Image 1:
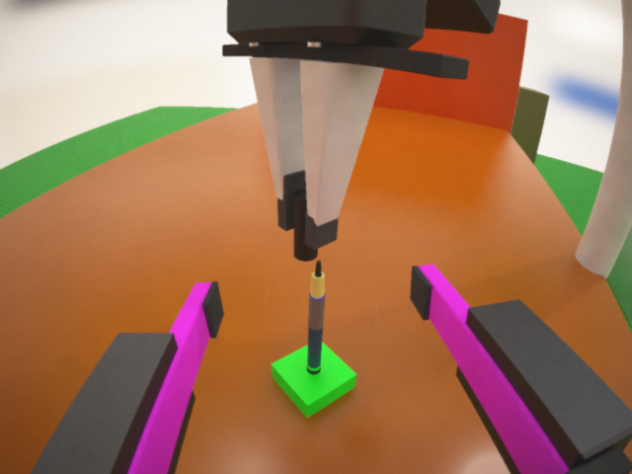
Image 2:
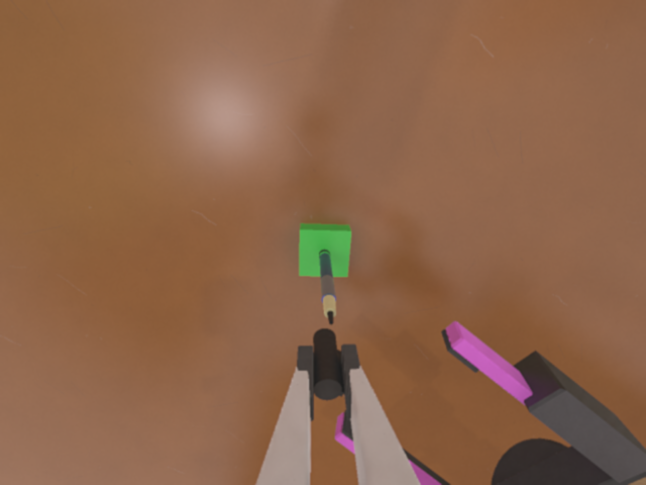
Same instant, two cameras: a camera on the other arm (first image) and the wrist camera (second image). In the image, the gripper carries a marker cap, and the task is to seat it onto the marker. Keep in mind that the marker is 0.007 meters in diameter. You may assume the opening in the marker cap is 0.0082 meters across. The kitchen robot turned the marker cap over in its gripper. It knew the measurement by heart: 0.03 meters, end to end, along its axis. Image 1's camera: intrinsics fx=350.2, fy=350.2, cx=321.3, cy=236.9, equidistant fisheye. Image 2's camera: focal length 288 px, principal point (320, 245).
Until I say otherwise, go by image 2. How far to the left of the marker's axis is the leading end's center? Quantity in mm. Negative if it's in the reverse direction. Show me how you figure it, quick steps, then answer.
Leading end at (324, 337), marker at (331, 322)
Gap along the axis ≈ 4.0 mm
Pushed straight on, it lands at (324, 331)
Its miss has a component of 7.7 px to the left
Scale that way ≈ 2.03 px/mm
Offset = 7.7 / 2.03 = 3.8 mm
So: 3.8
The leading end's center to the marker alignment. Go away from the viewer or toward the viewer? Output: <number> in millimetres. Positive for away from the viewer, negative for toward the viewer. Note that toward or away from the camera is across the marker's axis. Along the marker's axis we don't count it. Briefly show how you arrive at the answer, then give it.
Image 2: leading end at (324, 337), marker at (331, 322)
Image 1: leading end at (305, 254), marker at (318, 261)
Let g be the gap along the axis, d the offset away from image 2's camera, and s the offset to the right in image 2
s ≈ -3.8 mm
In image 2 it looks 6.2 mm out along the axis: 0.61 g + 0.79 d + 0.02 s = 6.2
In image 1 it looks 2.7 mm out along the axis: 0.82 g - 0.42 d - 0.4 s = 2.7
Solving: g = 3.9 mm, d = 4.9 mm
So: -4.9
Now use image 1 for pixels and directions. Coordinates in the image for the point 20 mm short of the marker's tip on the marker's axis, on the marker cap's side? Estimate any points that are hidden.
(320, 223)
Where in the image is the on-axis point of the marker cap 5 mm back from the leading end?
(305, 245)
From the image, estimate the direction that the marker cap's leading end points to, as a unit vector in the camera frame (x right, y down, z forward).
[-0.04, 0.85, 0.52]
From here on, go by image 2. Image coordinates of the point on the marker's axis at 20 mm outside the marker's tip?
(334, 352)
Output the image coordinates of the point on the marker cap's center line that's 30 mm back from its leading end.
(327, 389)
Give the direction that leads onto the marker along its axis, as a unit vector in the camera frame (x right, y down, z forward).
[-0.03, -0.38, 0.92]
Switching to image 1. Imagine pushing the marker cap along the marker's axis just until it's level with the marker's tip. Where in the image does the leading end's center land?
(305, 262)
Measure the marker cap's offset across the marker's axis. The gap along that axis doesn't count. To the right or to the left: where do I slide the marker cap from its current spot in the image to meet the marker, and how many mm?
To the right, 6.2 mm
